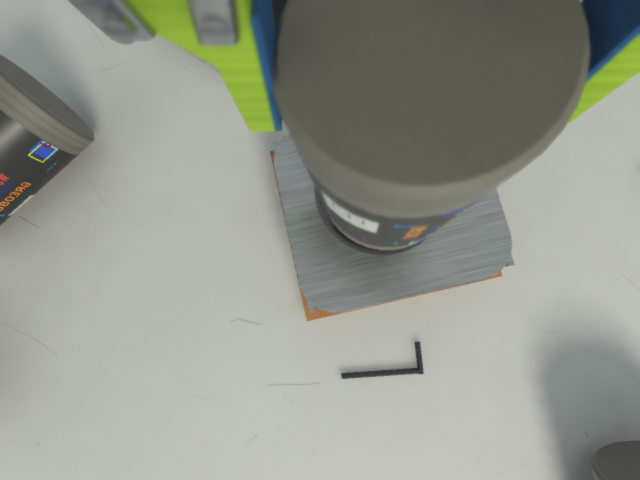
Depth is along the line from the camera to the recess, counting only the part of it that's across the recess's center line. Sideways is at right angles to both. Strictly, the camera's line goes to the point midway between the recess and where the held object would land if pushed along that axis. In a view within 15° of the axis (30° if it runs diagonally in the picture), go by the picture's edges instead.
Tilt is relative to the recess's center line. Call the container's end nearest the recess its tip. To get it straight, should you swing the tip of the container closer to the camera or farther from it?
closer
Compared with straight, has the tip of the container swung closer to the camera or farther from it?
farther
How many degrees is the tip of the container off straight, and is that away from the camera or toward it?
3°, away from the camera
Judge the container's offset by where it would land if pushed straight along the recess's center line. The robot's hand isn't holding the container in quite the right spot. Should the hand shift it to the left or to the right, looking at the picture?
It should shift it to the left.
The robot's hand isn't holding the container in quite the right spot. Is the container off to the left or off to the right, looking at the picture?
It's off to the right.
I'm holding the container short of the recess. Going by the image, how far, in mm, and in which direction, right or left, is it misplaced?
2 mm, right
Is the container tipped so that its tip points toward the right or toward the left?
Its tip points toward the right.
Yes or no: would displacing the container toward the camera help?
No
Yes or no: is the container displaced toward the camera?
Yes
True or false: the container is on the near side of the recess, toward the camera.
True
